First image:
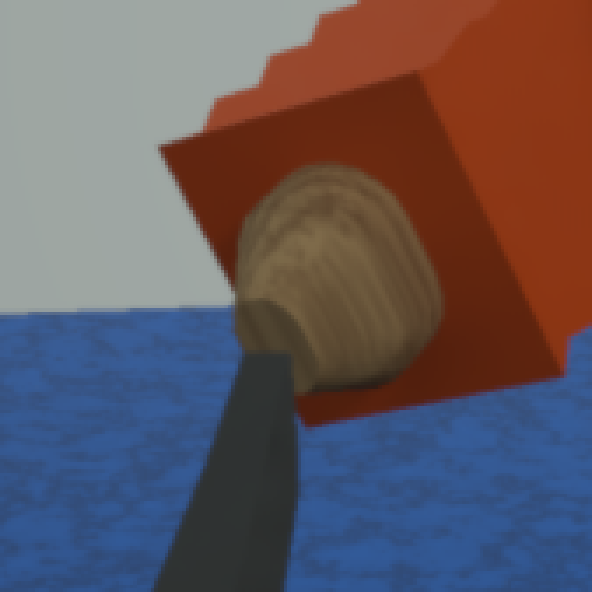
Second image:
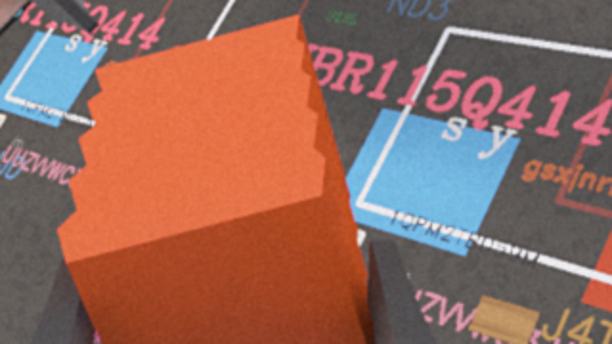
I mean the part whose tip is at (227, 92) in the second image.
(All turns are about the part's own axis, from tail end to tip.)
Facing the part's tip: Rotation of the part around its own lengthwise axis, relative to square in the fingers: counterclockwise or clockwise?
Clockwise
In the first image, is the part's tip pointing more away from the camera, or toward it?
Toward
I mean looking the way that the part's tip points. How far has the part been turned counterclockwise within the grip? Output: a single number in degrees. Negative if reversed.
15.6
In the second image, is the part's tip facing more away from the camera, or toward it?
Away
